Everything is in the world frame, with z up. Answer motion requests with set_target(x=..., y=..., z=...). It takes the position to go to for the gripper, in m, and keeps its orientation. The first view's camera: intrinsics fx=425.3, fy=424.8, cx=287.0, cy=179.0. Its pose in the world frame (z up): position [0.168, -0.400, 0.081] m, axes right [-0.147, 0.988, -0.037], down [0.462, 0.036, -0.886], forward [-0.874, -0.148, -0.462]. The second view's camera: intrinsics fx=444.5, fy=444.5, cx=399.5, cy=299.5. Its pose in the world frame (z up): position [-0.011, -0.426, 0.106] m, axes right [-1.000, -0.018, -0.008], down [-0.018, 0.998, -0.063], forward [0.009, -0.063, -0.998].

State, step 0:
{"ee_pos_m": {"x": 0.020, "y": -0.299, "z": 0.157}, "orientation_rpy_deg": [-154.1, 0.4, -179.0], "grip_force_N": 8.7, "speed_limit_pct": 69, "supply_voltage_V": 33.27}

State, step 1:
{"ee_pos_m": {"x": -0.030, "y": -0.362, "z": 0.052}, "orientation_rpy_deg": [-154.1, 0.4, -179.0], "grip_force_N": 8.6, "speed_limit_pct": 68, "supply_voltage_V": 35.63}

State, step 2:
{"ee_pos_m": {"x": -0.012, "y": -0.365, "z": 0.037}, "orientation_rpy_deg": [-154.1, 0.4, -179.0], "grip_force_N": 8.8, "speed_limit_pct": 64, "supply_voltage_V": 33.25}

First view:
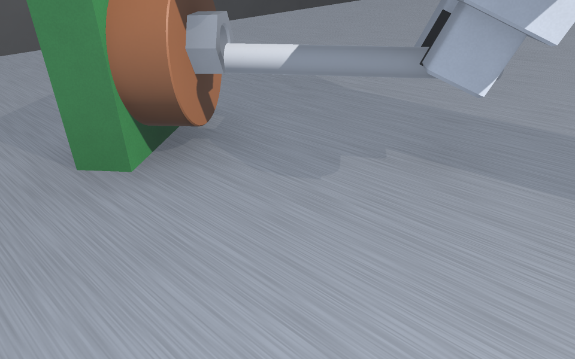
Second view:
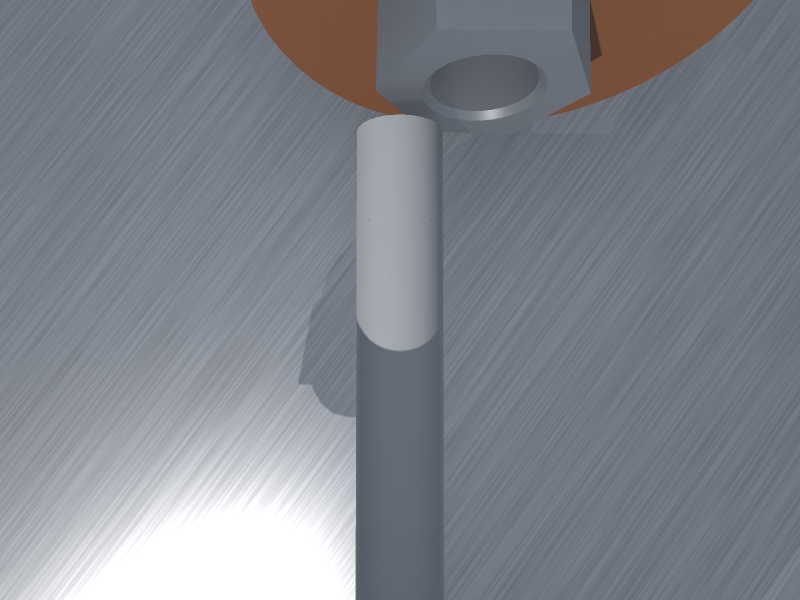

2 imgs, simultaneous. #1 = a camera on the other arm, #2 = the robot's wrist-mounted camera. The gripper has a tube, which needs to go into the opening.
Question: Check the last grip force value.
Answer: 8.8 N
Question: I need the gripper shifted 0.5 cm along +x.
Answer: set_target(x=-0.007, y=-0.365, z=0.037)
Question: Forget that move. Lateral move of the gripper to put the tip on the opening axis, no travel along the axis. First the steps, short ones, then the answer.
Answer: Now at {"x": -0.012, "y": -0.365, "z": 0.037}
Move by {"x": -0.011, "y": 0.000, "z": 0.005}
x: -0.012 - 0.011 = -0.023
y: -0.365 + 0.000 = -0.365
z: 0.037 + 0.005 = 0.042
So: set_target(x=-0.023, y=-0.365, z=0.042)
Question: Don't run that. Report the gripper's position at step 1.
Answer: {"x": -0.030, "y": -0.362, "z": 0.052}
